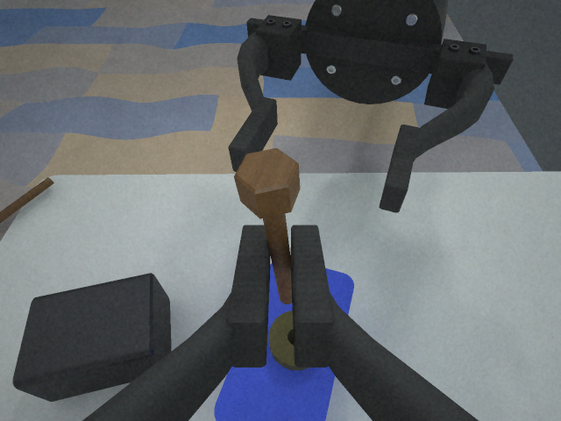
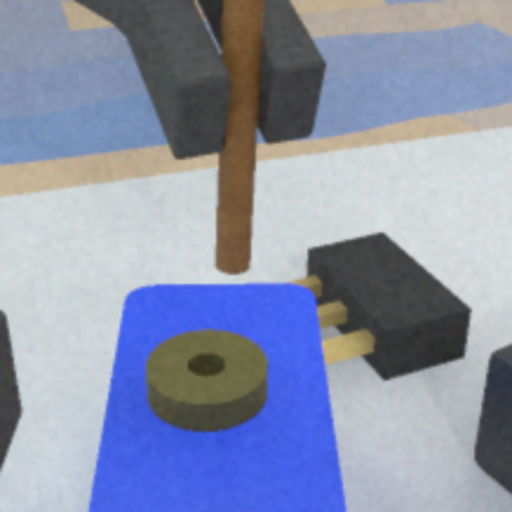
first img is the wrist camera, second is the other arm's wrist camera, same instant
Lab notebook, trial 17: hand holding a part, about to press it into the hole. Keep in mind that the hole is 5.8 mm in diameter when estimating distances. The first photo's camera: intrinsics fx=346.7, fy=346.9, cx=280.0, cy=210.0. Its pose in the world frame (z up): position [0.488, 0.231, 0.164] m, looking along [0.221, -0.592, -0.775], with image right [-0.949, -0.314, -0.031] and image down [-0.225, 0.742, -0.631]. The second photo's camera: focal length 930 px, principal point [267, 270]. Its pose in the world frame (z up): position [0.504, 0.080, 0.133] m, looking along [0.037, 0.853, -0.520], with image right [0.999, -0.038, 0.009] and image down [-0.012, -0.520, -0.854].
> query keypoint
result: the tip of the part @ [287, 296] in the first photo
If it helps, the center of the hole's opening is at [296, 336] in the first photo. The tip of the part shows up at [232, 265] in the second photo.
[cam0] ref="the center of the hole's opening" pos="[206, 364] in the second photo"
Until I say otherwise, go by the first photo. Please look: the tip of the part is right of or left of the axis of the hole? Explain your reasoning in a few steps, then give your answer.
Leading end at [287, 296], hole at [296, 336]
Gap along the axis ≈ 19.6 mm
Pushed straight in, it lands at [288, 321]
Its miss has a component of 7.8 px left
Scale that way ≈ 2.96 px/mm
Offset = 7.8 / 2.96 = 2.6 mm
Answer: left
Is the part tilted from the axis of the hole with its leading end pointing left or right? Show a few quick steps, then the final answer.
Leading end at [287, 296]
50 mm back along its center line: [268, 183]
If it were straight, that would be at [283, 179]
The difference has a component of 14.6 px left
At about 5.36 px/mm, that's 14.6 / 5.36 = 2.7 mm
Its rear end leans asin(2.7 / 50) = 3° that way, so its leading end points right
Answer: right
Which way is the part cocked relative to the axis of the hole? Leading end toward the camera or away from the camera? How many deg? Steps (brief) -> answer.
If it were straight, the part would be seen about 25° from end-on
It's seen about 25° from end-on
Its rear end leans 25 - 25 = 0°
Answer: 0°
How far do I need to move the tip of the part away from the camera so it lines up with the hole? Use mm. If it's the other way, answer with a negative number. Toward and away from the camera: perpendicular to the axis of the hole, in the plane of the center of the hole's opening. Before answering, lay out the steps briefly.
The first photo: leading end at [287, 296], hole at [296, 336]
The second photo: leading end at [232, 265], hole at [206, 364]
Let g be the gap along the axis, d the offset away from the first photo's camera, and s the offset to the right in the first photo
s ≈ -2.6 mm
In the first photo it looks 11.1 mm out along the axis: 0.33 g + 0.94 d + 0.03 s = 11.1
In the second photo it looks 13.2 mm out along the axis: 0.8 g - 0.58 d - 0.16 s = 13.2
Solving: g = 19.6 mm, d = 5.0 mm
Answer: -5.0
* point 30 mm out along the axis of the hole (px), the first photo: [296, 297]
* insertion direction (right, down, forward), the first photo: [0.03, 0.63, 0.78]
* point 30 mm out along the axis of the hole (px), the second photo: [201, 184]
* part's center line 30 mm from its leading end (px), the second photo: [241, 47]
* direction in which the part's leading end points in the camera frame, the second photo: [-0.05, 0.87, 0.49]
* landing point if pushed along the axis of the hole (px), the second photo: [234, 380]
